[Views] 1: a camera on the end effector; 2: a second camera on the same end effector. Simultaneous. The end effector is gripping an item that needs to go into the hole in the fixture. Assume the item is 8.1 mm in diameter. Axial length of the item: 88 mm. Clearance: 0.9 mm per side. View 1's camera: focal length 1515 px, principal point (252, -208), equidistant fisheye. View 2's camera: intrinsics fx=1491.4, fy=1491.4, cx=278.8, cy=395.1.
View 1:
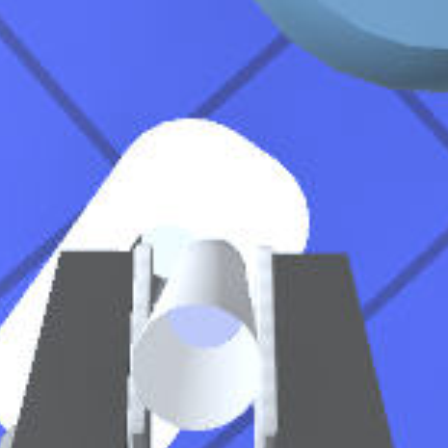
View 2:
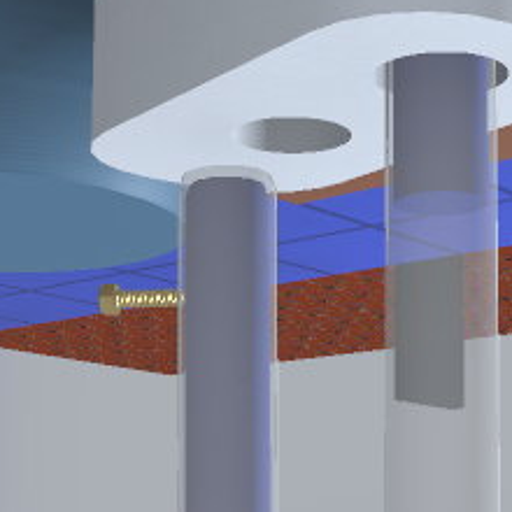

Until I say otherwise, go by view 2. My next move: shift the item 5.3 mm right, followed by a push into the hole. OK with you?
Yes. It's already straight, so go ahead.
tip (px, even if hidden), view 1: (211, 270)
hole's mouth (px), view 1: (168, 265)
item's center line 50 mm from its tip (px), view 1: (205, 310)
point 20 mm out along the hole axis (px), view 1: (163, 277)
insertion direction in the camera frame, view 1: [-0.03, 0.24, 0.97]
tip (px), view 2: (227, 177)
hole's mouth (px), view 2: (291, 135)
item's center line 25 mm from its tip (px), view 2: (227, 479)
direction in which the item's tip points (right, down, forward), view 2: [-0.01, -0.99, 0.13]
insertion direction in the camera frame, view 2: [0.01, -0.99, 0.13]
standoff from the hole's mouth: 3.7 mm
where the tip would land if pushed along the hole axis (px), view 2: (227, 133)
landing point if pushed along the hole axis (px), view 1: (211, 268)
